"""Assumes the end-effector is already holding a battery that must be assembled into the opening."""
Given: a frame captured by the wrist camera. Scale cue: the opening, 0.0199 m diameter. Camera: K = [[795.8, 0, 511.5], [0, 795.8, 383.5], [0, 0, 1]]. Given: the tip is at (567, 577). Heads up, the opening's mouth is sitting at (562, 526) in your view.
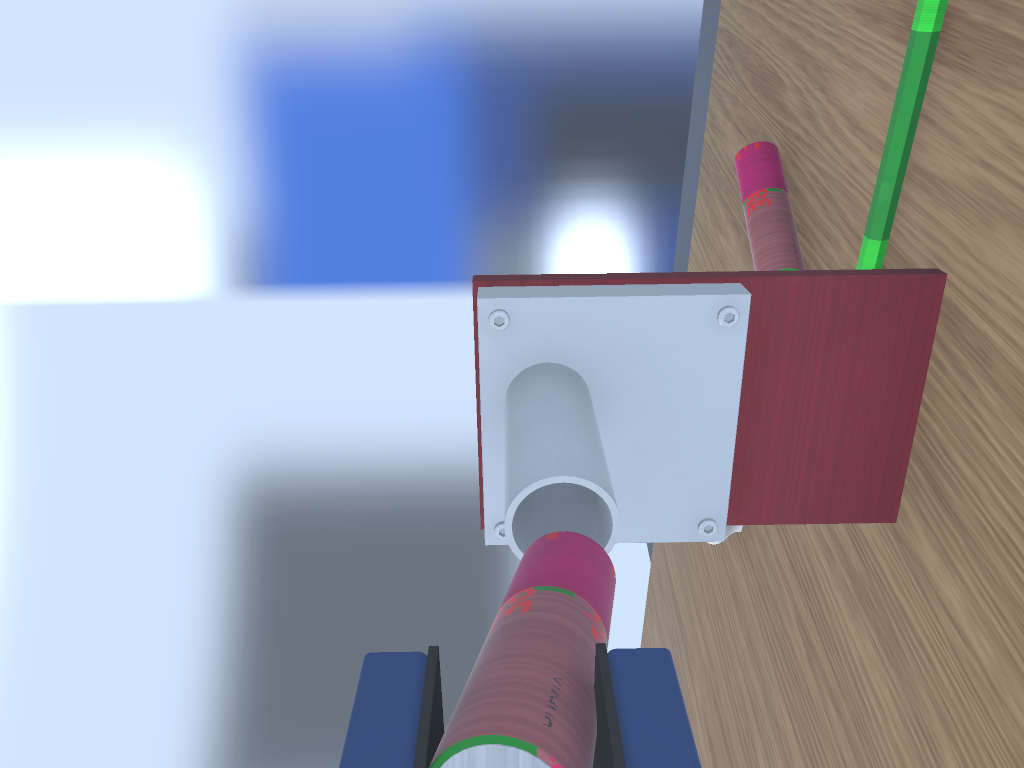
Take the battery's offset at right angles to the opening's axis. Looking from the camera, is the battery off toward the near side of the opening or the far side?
Far side

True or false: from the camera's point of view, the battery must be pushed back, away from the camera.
False

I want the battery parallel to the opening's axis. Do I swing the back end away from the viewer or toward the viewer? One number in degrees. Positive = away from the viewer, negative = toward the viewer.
15

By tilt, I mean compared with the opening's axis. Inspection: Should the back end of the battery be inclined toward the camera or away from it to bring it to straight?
The back end should be inclined 15° away from the camera.

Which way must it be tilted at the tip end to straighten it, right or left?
left

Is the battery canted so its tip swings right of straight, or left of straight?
Right

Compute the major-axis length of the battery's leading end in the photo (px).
98

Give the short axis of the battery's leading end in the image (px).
90

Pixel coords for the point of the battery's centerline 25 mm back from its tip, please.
(549, 640)

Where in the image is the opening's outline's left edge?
(512, 532)

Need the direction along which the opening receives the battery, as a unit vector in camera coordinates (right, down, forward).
[-0.01, -0.39, 0.92]

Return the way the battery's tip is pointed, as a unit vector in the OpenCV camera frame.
[0.18, -0.16, 0.97]

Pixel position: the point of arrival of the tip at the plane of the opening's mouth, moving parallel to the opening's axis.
(563, 546)

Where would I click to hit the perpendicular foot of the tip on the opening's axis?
(565, 556)
